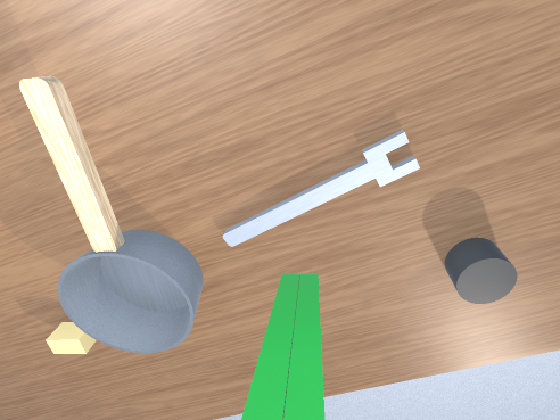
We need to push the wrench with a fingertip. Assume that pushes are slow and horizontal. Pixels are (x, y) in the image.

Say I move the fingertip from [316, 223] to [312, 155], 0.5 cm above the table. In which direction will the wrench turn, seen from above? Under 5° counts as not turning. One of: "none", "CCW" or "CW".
CW
